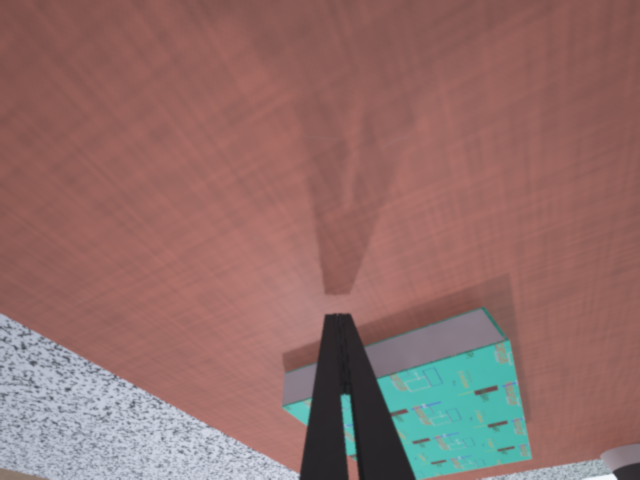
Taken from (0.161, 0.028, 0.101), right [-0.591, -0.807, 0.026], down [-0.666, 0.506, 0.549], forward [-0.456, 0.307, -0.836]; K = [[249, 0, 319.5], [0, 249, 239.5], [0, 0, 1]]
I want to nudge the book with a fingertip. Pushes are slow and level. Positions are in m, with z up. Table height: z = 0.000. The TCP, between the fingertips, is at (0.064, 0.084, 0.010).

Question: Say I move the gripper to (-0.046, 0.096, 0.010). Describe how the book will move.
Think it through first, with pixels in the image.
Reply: The push goes from (337, 318) to (404, 400).
In the image, it goes mostly down.
The center of mass is at (423, 420).
The push's line passes through the center of mass.
Pushing down, through the center of mass, slides it with almost no turn.
Answer: It slides along with almost no turn.

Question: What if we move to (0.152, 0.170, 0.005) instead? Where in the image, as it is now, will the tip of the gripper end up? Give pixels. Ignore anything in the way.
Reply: (104, 288)

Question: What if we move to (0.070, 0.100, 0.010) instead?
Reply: (308, 325)
